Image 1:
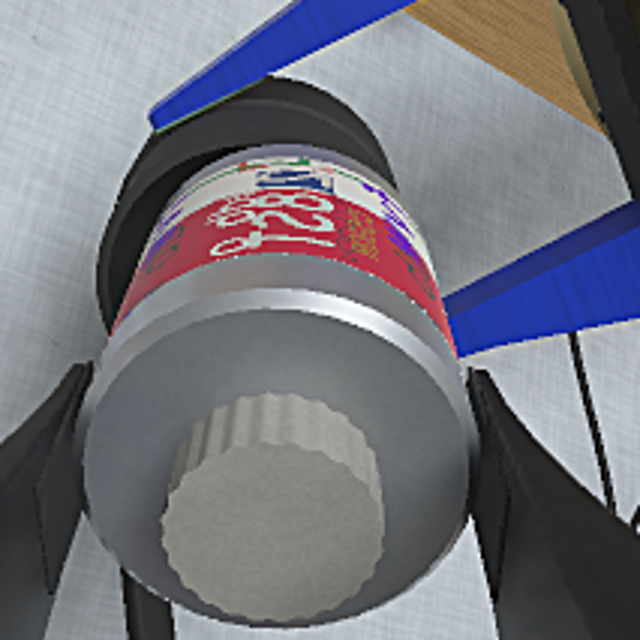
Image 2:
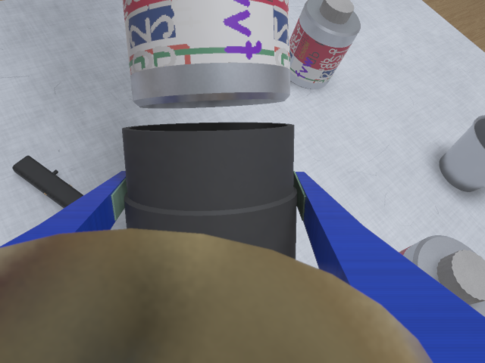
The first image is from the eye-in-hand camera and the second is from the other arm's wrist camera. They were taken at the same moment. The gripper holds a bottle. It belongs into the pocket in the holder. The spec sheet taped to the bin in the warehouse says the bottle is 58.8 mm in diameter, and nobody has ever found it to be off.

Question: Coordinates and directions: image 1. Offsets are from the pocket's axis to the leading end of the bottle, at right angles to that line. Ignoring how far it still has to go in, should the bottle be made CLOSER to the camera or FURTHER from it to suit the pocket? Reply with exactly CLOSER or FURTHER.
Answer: FURTHER
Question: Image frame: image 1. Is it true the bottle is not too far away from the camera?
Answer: Yes
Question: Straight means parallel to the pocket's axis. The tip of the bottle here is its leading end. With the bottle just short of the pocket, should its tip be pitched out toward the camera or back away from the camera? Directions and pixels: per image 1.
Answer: Back away from the camera
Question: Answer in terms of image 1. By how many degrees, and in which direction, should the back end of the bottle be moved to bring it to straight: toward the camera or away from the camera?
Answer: 2.5°, toward the camera
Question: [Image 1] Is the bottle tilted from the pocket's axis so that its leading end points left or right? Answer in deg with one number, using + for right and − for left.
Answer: +0.8
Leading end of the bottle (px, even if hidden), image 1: (287, 279)
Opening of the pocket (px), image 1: (255, 289)
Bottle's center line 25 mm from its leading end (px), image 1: (284, 333)
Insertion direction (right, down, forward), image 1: [0.00, -0.39, 0.92]
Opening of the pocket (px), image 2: (210, 125)
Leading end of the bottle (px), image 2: (213, 104)
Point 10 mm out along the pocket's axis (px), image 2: (209, 101)
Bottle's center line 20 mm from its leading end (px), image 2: (210, 49)
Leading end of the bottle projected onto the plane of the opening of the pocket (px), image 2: (214, 126)
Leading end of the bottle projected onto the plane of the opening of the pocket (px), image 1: (288, 264)
